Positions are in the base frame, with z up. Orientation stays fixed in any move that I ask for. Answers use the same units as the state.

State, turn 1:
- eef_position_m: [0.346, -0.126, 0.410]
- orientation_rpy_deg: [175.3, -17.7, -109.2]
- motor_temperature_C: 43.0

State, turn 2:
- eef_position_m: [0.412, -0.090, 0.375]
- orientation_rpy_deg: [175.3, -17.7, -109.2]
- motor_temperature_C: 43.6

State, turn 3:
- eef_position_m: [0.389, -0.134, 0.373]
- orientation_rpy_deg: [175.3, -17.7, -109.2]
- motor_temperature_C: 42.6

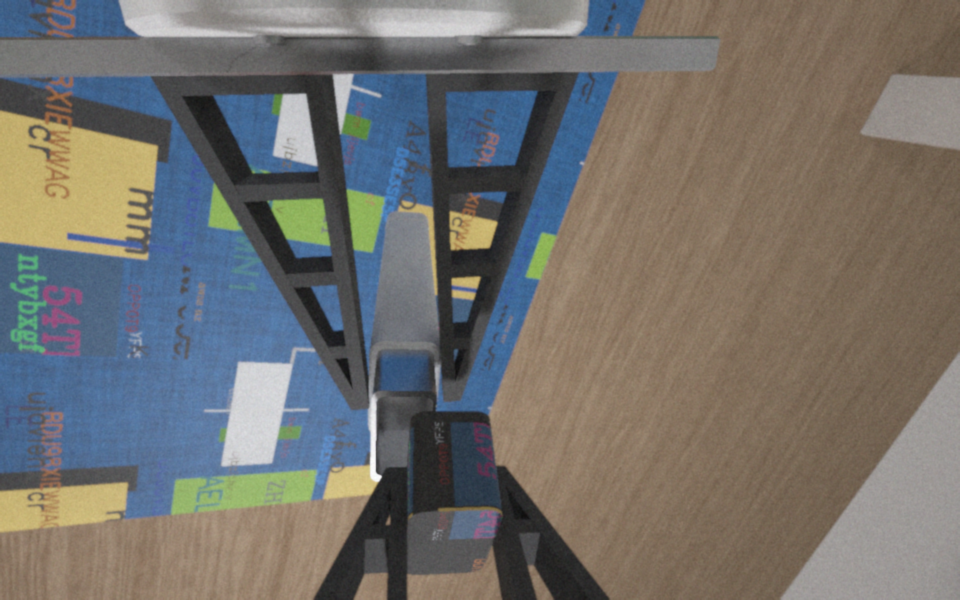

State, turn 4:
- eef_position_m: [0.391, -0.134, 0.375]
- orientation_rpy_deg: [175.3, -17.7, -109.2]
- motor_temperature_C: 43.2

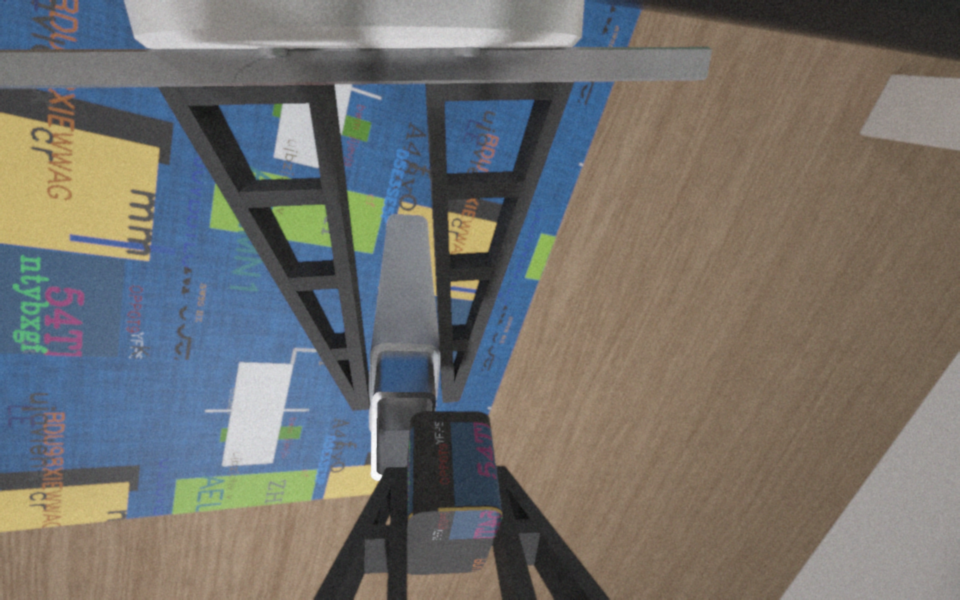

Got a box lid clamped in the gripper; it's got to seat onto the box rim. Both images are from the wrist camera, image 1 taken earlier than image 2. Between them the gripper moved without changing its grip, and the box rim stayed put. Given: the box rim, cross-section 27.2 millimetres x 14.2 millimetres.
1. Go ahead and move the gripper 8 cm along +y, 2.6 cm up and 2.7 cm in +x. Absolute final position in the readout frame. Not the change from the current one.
[0.418, -0.054, 0.401]
